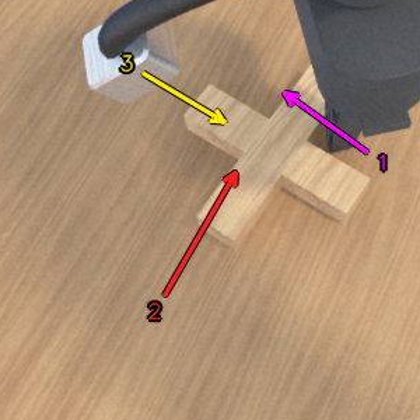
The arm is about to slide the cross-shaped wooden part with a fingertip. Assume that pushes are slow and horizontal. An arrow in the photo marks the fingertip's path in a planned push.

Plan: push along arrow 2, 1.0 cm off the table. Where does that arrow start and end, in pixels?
From (164, 294) to (235, 172)

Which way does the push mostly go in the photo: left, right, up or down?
up

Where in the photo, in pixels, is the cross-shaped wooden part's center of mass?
(275, 152)

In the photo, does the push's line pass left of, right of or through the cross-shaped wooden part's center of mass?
Left of it

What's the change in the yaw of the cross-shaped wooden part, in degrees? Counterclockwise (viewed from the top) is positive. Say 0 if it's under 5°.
-12
